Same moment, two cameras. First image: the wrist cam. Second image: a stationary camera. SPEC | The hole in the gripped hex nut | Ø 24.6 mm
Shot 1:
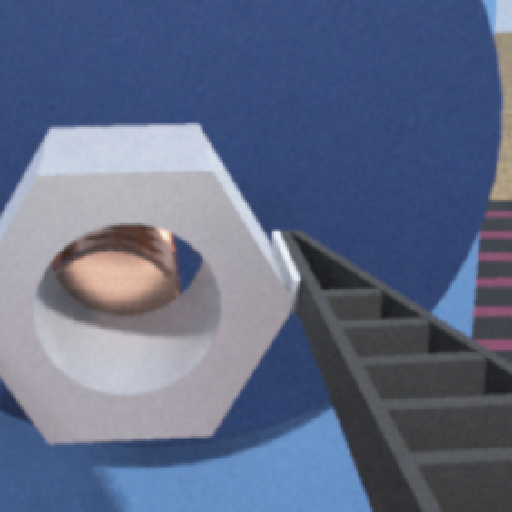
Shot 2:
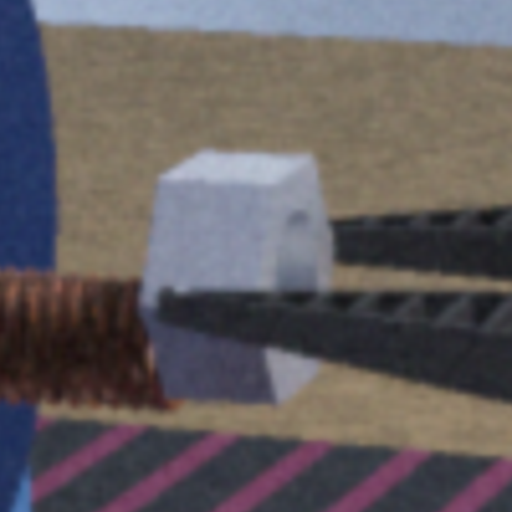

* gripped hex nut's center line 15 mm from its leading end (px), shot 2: (266, 278)
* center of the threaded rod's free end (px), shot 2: (179, 346)
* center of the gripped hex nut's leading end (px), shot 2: (183, 274)
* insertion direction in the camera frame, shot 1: [-0.06, -0.21, 0.98]
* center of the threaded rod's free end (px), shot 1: (110, 315)
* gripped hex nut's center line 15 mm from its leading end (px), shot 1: (127, 291)
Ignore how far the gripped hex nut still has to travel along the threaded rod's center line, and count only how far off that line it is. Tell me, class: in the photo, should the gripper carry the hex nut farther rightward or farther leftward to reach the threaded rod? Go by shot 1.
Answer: It should carry it farther leftward.
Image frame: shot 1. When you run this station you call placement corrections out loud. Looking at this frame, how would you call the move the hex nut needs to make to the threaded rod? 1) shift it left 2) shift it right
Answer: 1
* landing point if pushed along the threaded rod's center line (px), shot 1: (126, 243)
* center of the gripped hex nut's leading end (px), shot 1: (126, 244)
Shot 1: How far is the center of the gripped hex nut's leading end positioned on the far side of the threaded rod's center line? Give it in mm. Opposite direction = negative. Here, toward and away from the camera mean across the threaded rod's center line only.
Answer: -12.2
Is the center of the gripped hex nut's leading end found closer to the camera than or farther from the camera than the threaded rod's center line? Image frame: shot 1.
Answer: closer
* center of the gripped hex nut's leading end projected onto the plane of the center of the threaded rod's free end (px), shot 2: (182, 274)
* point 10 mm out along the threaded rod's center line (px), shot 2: (234, 349)
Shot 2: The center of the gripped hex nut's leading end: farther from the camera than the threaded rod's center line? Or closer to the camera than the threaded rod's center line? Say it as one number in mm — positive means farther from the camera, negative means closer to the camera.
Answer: -0.4
